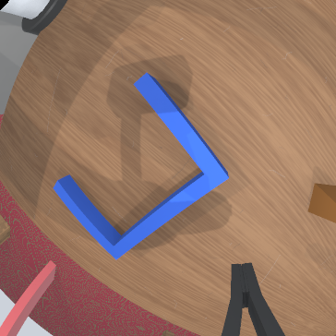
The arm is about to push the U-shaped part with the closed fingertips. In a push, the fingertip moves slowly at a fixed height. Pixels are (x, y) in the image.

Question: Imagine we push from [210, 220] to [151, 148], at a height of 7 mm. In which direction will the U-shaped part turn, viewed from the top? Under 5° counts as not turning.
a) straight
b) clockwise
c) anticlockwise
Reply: c
